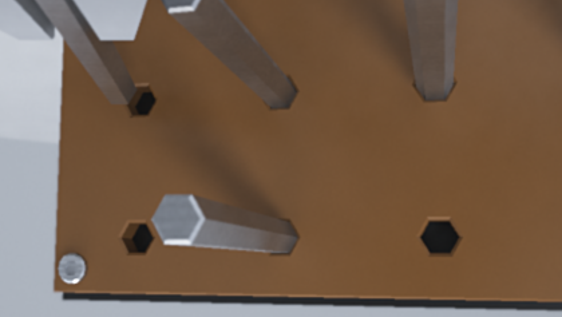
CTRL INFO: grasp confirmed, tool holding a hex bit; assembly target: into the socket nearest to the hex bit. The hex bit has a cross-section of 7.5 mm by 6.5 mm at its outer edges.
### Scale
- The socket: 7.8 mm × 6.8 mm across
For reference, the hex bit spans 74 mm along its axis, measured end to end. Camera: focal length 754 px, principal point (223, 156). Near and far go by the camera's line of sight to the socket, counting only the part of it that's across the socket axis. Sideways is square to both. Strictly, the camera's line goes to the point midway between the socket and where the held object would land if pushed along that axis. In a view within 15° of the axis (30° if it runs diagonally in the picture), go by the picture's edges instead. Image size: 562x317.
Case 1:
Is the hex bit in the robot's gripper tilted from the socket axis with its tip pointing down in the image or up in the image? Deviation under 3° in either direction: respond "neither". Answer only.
down
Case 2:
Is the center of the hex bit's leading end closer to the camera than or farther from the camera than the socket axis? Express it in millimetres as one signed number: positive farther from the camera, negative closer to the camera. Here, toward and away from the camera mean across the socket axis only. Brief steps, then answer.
Tip at (120, 89), socket at (139, 100)
Gap along the axis ≈ 10.7 mm
Pushed straight in, it lands at (139, 100)
Its miss has a component of 0.2 px farther from the camera
Scale that way ≈ 3.94 px/mm
Offset = 0.2 / 3.94 = 0.1 mm
=> 0.1
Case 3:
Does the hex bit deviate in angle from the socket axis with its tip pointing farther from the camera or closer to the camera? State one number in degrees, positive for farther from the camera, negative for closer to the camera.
14
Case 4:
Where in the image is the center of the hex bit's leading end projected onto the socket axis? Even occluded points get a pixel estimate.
(120, 89)
